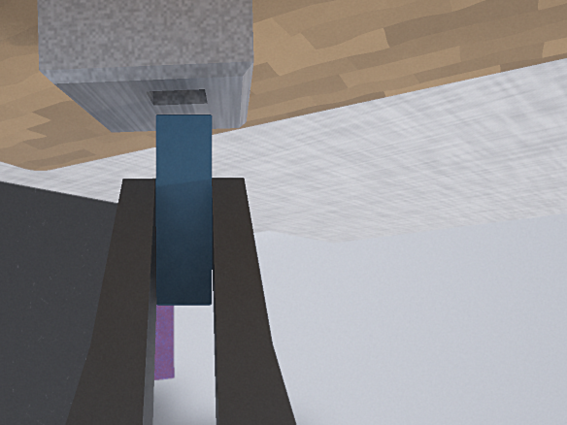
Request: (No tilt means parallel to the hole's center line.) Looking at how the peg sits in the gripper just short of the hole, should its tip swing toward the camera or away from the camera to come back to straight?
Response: Its tip should swing 2° away from the camera.

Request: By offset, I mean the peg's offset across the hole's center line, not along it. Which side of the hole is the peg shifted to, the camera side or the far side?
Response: The far side, 4.3 mm.

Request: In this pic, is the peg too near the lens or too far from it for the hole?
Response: Too far

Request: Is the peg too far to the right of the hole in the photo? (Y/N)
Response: Y

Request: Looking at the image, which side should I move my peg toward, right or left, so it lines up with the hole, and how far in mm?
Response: Left, 1.1 mm

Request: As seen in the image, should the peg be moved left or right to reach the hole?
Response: Left
